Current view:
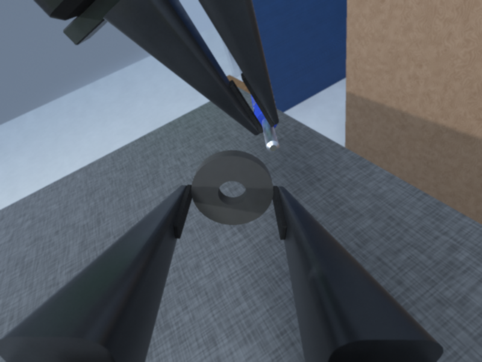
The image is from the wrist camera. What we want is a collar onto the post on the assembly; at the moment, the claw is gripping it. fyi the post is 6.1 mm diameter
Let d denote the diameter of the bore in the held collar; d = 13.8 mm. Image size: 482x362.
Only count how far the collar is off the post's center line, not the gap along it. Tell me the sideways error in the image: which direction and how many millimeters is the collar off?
Left, 21.3 mm

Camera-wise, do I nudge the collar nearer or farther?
nearer

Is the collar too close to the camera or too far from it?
Too far

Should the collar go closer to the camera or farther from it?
Closer

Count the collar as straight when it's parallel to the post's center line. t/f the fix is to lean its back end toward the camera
false

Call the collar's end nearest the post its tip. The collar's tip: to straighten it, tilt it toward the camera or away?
Toward, by 4.0°.

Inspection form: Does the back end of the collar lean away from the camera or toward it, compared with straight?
The back end leans 4.0° toward the camera.
